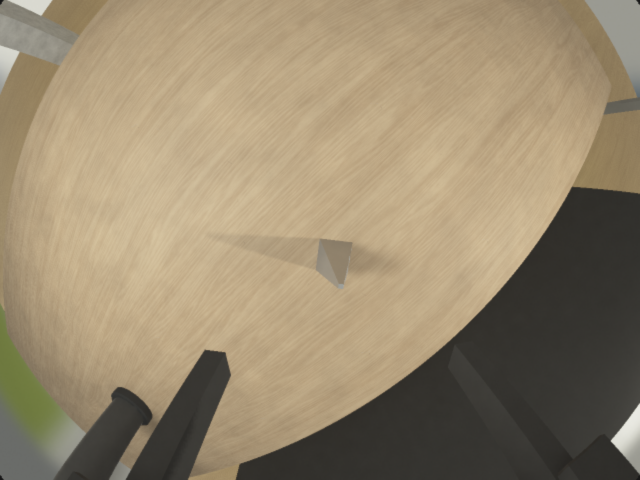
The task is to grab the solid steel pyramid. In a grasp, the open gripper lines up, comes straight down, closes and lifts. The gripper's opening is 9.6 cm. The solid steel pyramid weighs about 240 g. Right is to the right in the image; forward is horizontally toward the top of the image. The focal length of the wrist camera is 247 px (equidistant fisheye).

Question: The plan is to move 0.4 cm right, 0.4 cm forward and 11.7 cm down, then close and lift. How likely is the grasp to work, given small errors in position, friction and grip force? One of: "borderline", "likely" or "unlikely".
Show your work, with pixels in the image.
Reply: Open fingertips: [278, 268] and [391, 267]
Their height above the table: 3.9 cm
Way in: clear.
The fingers overlap it by 3.9 cm from their tips.
Width at the pads: 1.8 cm
Once gripped, the pads press on it about 10° from head-on.
Weight: about 240 g
Center of mass: [335, 262], 0.0 cm horizontally from the middle of where it's gripped
The pads can hold that.
Answer: likely
